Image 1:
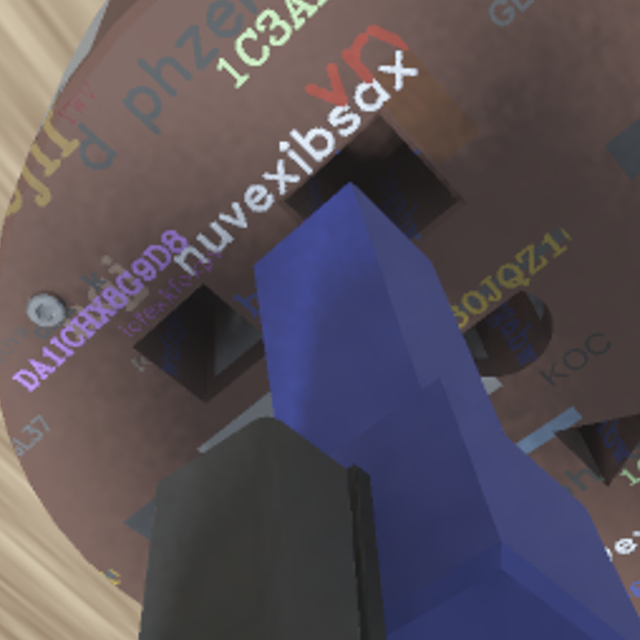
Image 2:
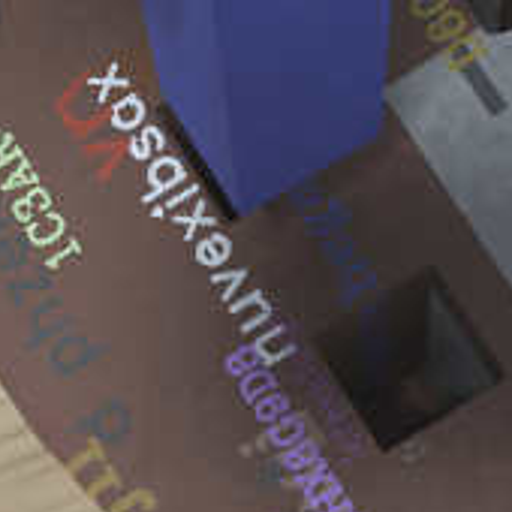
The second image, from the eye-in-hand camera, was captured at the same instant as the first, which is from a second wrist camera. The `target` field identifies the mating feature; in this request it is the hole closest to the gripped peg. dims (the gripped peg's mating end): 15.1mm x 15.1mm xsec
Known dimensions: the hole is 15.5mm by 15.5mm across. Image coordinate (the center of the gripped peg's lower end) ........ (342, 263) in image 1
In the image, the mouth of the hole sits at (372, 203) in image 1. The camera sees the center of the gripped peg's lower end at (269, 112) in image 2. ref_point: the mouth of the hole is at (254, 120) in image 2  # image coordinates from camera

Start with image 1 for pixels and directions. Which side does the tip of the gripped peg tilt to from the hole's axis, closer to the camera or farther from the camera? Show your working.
If it were straight, the gripped peg would be seen about 30° from end-on
It's seen about 33° from end-on
Its back end leans 33 - 30 = 3° farther from the camera, so its tip points closer to the camera
Answer: Closer
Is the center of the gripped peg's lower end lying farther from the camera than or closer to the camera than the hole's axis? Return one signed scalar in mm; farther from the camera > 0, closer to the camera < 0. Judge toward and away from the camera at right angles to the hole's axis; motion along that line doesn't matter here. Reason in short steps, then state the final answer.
Image 1: tip at (342, 263), hole at (372, 203)
Image 2: tip at (269, 112), hole at (254, 120)
Let g be the gap along the axis, d the offset away from image 1's camera, and s the offset to the right in image 1
s ≈ -5.4 mm
In image 1 it looks 5.5 mm out along the axis: 0.45 g + 0.89 d + 0.05 s = 5.5
In image 2 it looks 0.3 mm out along the axis: 0.57 g - 0.09 d + 0.82 s = 0.3
Solving: g = 8.6 mm, d = 2.1 mm
Answer: 2.1
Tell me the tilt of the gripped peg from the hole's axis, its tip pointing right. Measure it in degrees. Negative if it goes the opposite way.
-1
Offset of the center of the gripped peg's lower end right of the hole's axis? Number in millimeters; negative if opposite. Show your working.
Tip at (342, 263), hole at (372, 203)
Gap along the axis ≈ 8.6 mm
Pushed straight in, it lands at (335, 230)
Its miss has a component of 43.5 px left
Scale that way ≈ 8.08 px/mm
Offset = 43.5 / 8.08 = 5.4 mm
Answer: -5.4
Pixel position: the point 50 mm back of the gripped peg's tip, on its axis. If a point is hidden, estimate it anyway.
(442, 615)
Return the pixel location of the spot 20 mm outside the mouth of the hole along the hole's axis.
(399, 284)
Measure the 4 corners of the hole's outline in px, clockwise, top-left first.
(284, 203), (381, 116), (459, 203), (364, 280)
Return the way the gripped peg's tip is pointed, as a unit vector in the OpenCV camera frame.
[-0.06, -0.63, 0.77]
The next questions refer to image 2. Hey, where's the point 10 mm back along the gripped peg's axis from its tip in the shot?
(263, 32)
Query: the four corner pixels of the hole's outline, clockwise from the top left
(153, 103), (281, 19), (359, 137), (227, 221)
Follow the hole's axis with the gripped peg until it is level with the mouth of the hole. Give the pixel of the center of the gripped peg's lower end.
(279, 166)
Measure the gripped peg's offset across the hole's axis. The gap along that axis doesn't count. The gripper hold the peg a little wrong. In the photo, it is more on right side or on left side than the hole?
Right side
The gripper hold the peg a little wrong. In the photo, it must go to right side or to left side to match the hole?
Left side
